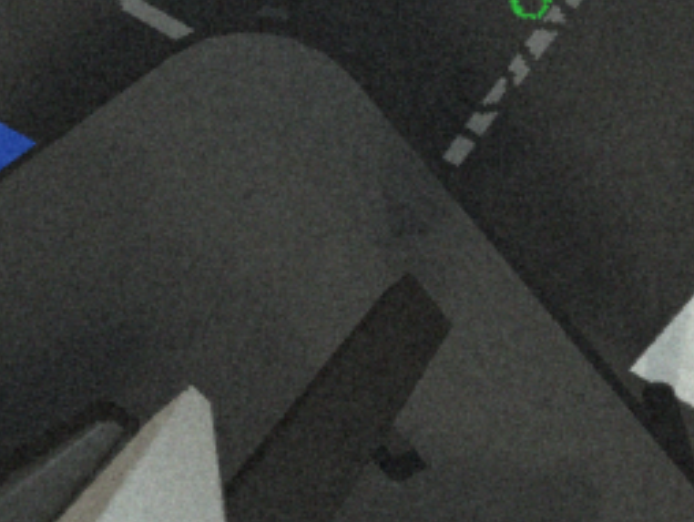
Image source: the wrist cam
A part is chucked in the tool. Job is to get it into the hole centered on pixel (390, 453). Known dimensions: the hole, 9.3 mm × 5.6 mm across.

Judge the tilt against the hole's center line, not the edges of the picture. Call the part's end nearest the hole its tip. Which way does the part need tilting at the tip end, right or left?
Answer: Left
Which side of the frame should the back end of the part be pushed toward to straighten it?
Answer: Right
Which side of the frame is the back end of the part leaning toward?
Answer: Left
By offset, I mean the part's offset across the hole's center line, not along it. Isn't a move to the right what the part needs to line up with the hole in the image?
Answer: No
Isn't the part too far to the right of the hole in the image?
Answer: Yes
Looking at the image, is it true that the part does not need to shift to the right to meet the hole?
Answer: Yes
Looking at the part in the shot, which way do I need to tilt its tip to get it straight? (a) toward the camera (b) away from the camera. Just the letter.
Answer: a
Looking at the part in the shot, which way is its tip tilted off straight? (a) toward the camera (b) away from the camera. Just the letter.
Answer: b
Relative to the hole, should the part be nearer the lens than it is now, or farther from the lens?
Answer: Farther
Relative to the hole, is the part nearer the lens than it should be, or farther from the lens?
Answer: Nearer
